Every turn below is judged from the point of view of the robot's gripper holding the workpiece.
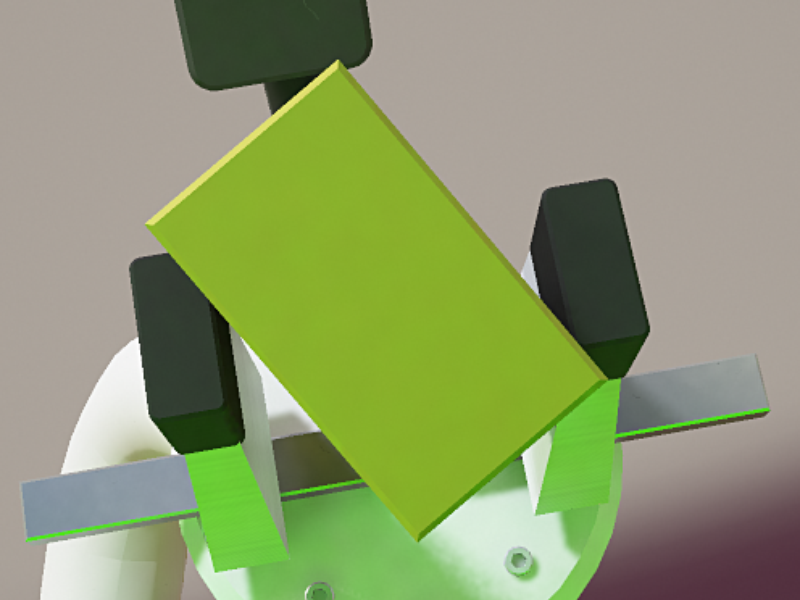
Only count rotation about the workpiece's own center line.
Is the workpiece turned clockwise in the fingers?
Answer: yes

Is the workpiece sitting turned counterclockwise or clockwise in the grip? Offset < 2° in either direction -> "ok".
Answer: clockwise
